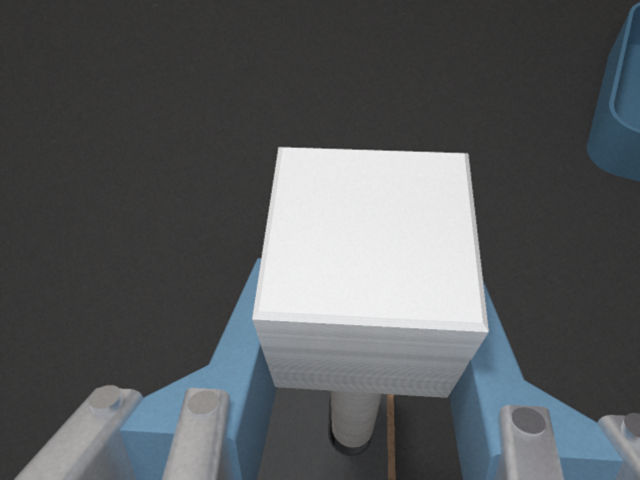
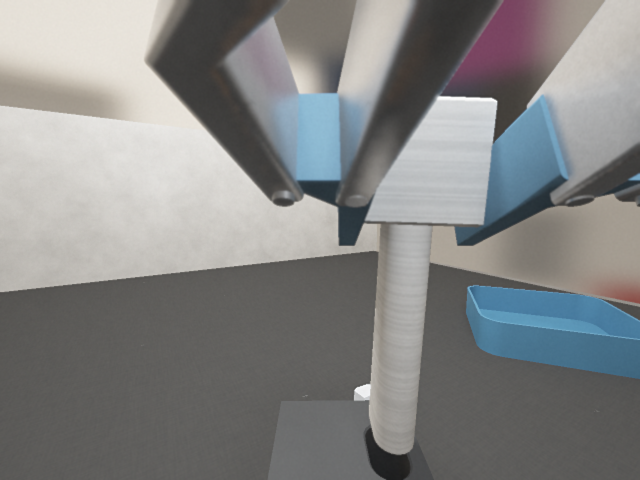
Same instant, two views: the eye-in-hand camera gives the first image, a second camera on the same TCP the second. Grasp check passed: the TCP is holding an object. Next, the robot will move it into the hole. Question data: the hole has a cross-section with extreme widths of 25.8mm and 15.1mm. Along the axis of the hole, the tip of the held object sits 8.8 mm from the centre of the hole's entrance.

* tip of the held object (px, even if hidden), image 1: (353, 410)
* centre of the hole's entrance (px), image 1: (350, 417)
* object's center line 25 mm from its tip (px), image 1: (355, 390)
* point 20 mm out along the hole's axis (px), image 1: (349, 401)
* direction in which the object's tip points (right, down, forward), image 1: [0.03, 0.54, 0.84]
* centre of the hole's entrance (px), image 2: (386, 448)
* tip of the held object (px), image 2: (389, 428)
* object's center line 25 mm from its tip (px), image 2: (393, 369)
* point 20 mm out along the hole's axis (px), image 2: (388, 402)
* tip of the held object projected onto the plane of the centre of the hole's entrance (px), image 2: (388, 448)
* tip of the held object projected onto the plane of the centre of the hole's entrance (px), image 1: (353, 417)
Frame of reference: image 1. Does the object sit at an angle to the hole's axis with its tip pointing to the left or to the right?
left
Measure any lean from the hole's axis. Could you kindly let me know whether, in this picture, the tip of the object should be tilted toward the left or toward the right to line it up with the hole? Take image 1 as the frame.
The tip should be tilted toward the right.
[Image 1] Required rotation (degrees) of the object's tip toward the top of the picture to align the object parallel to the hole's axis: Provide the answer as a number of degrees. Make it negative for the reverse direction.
-0.9
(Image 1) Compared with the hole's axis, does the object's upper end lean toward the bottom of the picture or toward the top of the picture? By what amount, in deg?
0.9° down
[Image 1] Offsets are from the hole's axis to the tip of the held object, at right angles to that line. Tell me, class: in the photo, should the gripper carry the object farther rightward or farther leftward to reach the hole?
It should carry it farther leftward.
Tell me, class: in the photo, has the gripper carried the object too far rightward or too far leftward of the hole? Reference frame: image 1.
It has carried it too far rightward.
